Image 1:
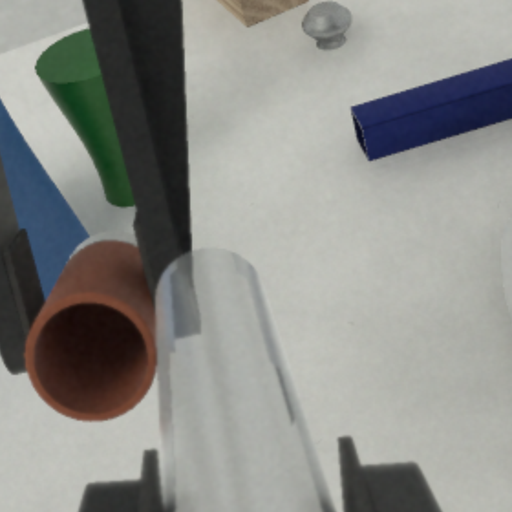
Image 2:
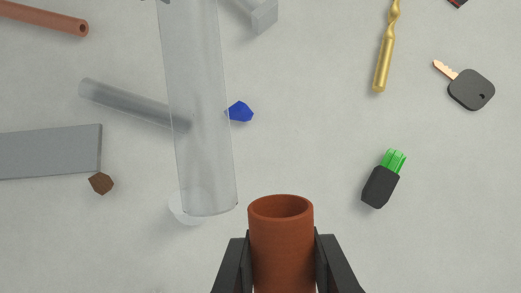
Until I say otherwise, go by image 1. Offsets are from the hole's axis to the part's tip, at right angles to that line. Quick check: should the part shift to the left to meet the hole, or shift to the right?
It should shift to the left.
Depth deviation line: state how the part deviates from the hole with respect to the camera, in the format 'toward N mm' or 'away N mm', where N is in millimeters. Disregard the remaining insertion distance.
toward 13.9 mm
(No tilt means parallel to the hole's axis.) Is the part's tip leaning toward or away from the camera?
It's leaning toward the camera.
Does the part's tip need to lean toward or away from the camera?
It needs to lean away from the camera.
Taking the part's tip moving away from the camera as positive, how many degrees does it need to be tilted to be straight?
4°
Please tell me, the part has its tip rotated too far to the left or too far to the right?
Too far to the left.
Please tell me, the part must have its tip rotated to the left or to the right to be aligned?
To the right.
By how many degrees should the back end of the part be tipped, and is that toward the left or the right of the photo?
4°, toward the left.
